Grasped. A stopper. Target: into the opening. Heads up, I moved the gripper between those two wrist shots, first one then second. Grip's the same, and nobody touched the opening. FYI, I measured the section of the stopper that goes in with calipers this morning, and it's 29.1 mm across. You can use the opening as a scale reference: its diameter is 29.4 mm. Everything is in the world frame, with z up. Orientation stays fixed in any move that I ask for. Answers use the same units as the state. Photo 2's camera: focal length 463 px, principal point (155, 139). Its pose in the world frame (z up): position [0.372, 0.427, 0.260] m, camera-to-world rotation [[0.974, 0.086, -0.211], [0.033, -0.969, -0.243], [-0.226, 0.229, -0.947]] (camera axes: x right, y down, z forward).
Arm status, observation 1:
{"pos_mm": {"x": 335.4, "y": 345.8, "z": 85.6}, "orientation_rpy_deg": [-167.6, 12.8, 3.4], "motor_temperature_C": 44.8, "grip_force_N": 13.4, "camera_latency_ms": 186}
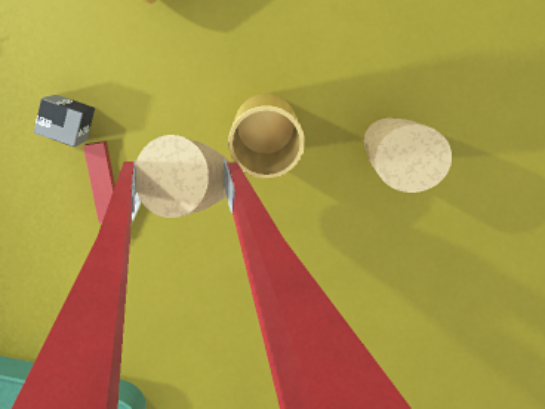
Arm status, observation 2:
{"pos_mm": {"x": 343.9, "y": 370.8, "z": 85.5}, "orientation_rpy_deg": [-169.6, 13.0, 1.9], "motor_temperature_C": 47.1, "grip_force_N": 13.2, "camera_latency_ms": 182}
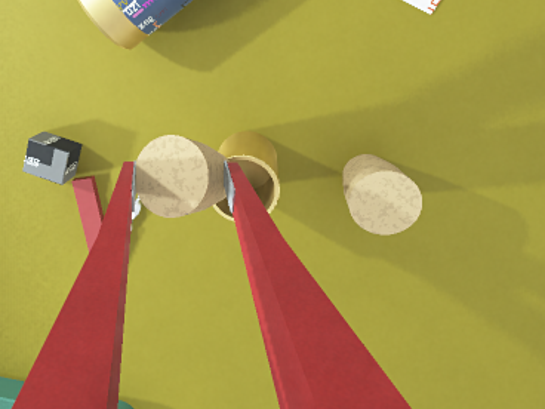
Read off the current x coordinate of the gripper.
343.9
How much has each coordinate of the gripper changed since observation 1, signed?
{"x": 8.5, "y": 25.0, "z": -0.1}
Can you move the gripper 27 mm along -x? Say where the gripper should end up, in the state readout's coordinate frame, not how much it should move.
{"x": 316.9, "y": 370.8, "z": 85.5}
